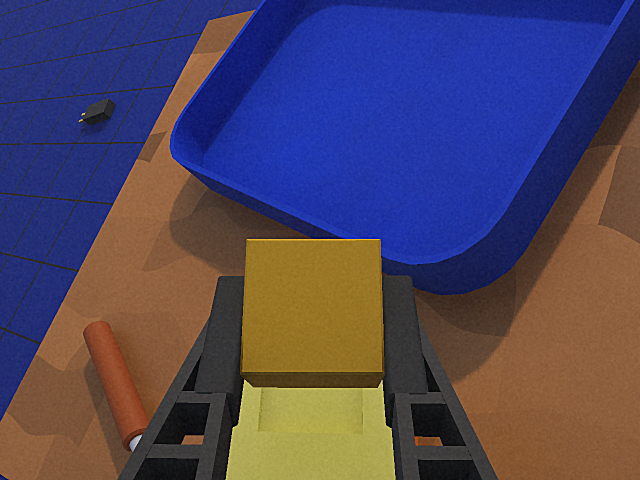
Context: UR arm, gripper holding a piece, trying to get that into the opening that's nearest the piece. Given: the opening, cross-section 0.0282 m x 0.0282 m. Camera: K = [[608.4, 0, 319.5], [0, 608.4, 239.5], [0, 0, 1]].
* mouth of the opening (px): [312, 381]
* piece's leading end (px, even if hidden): [315, 327]
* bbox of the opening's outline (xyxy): [257, 333, 363, 434]
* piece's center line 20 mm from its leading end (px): [312, 305]
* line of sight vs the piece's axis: 12 deg
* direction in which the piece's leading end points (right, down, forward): [0.02, 0.34, 0.94]
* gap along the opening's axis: 36.8 mm
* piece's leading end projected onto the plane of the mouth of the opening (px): [319, 381]
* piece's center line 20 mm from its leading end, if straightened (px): [313, 285]

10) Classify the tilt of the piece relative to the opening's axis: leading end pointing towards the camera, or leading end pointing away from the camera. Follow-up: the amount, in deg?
away, 12 deg

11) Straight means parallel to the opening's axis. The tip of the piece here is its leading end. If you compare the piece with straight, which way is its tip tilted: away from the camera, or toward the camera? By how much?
Away from the camera, 12 degrees

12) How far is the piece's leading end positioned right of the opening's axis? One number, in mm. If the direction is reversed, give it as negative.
2.0

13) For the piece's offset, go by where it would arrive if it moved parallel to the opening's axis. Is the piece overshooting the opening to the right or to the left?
right

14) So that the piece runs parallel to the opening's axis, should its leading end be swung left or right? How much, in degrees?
left, 1 deg
